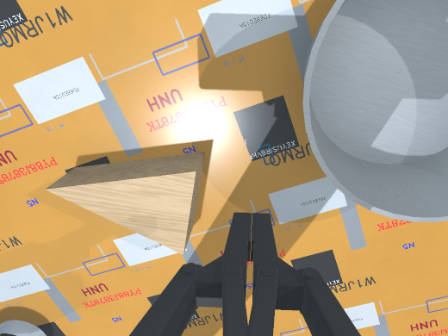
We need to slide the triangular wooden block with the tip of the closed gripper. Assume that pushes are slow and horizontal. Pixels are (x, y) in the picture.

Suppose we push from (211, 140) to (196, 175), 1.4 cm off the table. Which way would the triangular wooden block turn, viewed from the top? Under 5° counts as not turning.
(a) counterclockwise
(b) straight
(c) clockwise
c
